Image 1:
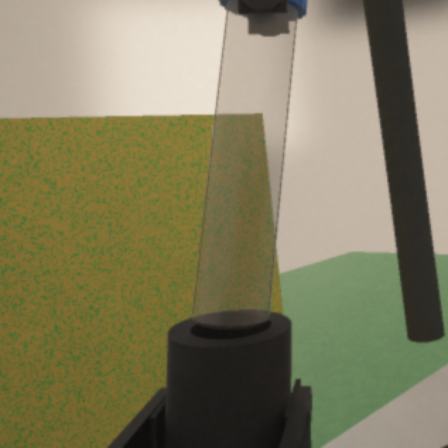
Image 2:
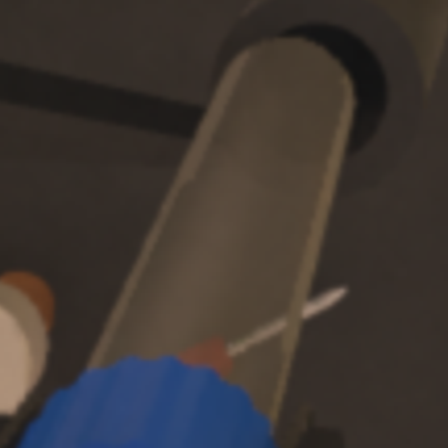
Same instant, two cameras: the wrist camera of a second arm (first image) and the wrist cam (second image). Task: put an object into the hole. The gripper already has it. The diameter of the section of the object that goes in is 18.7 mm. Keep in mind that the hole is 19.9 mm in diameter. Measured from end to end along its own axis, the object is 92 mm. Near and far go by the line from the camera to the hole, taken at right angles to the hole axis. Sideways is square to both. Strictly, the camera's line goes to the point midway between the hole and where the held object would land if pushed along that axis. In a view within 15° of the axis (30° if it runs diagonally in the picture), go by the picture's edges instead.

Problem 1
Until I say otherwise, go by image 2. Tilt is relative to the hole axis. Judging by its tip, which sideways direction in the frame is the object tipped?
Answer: Left
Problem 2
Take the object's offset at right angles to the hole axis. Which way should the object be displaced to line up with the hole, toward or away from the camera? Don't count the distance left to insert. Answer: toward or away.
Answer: toward
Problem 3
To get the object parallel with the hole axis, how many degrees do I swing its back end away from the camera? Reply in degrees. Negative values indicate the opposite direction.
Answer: -3
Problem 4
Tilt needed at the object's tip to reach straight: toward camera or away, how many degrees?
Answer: Away, 3°
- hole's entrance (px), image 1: [231, 326]
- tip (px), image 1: [230, 320]
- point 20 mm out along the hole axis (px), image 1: [232, 245]
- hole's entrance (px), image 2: [316, 93]
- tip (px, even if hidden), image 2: [287, 99]
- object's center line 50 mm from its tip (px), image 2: [217, 295]
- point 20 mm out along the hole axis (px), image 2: [290, 145]
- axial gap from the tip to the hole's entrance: 2.5 mm
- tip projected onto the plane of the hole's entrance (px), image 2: [290, 94]
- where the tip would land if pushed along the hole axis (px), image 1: [230, 330]
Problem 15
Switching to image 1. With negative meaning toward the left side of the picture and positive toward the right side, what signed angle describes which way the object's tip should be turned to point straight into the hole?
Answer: +5°
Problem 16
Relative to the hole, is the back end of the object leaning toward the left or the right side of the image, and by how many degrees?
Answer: Toward the right side, 5 degrees
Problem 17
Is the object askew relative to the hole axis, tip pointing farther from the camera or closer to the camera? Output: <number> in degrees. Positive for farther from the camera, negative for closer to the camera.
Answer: -2
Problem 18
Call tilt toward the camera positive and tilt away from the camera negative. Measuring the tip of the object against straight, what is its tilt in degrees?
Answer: +2°
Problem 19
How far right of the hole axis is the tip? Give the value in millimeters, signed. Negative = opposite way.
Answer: -0.3
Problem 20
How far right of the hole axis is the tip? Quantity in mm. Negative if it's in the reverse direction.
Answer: -0.3
